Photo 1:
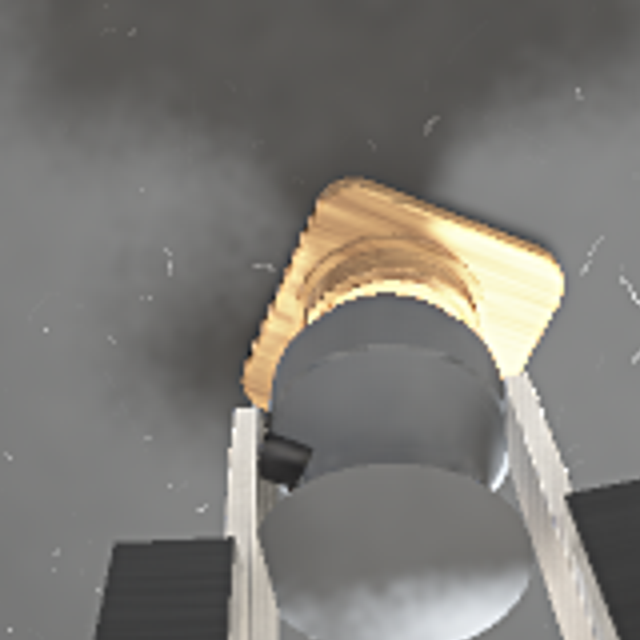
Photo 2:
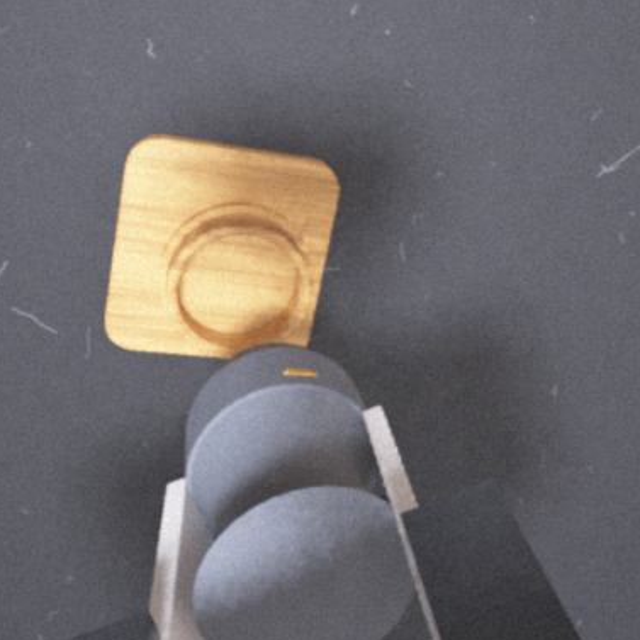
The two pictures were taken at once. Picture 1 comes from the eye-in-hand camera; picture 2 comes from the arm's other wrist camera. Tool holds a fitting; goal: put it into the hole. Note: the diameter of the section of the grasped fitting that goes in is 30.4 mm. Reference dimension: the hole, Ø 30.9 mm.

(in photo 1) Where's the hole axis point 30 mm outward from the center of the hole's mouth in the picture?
(398, 439)
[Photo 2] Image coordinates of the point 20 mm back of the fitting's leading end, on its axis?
(284, 463)
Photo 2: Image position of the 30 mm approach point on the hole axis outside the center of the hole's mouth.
(248, 355)
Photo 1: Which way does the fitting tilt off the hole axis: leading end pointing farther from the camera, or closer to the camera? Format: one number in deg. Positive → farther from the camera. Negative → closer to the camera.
0
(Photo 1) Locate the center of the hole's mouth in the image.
(392, 350)
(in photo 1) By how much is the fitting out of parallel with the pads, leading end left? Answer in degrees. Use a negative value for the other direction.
-4
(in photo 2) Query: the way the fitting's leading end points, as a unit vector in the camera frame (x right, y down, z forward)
[-0.21, -0.25, 0.95]
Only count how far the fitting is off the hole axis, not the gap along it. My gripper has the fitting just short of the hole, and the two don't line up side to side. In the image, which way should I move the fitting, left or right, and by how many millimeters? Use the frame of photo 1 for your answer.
Right, 1.2 mm
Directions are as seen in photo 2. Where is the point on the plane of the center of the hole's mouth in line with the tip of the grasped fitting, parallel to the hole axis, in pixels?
(259, 338)
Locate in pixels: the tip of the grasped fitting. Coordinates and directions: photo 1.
(386, 368)
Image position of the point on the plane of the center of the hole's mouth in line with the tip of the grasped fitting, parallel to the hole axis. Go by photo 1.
(382, 291)
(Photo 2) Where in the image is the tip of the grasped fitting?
(271, 402)
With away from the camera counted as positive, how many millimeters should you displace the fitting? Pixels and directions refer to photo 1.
13.7 mm
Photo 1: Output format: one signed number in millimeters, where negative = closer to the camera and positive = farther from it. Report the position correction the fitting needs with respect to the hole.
13.7
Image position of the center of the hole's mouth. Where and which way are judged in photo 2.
(239, 294)
